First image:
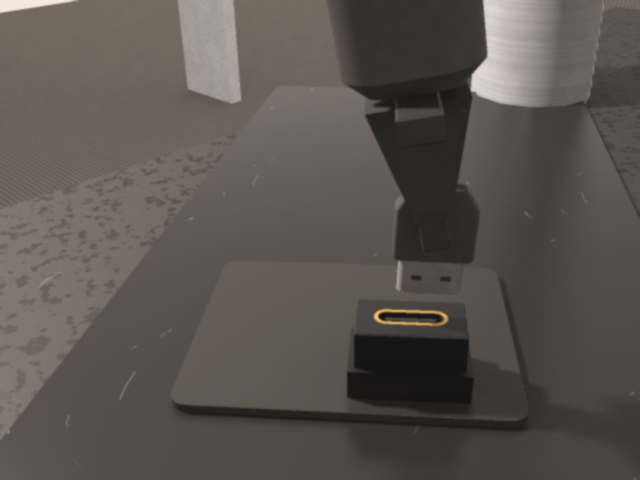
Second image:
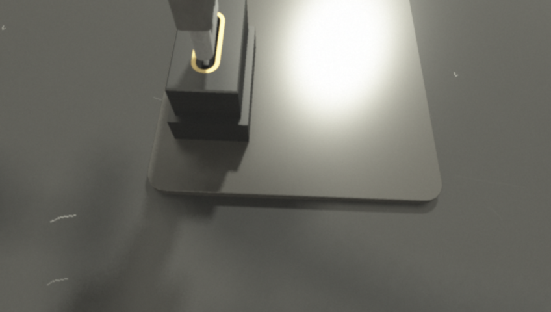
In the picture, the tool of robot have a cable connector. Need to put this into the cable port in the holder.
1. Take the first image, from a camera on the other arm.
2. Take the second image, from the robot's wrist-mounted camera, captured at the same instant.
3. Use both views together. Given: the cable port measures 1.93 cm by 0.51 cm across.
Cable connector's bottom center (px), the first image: [428, 290]
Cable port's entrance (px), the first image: [410, 317]
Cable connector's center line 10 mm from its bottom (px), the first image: [431, 260]
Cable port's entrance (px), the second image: [208, 40]
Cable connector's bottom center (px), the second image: [207, 30]
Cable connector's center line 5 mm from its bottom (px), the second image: [204, 14]
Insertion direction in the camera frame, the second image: [-0.03, 0.44, 0.90]
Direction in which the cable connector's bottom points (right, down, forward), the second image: [-0.02, 0.40, 0.91]
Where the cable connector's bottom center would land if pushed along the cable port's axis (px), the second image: [211, 55]
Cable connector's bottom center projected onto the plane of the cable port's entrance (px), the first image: [427, 315]

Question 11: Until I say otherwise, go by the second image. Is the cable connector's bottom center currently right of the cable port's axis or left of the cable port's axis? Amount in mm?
0.2 mm right

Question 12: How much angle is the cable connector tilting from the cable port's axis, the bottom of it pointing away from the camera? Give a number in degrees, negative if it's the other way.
2

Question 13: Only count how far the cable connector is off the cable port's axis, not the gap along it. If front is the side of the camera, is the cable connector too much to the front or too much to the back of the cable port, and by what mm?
Too much to the front, 5.0 mm.

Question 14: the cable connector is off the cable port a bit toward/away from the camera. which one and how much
toward, 5.0 mm
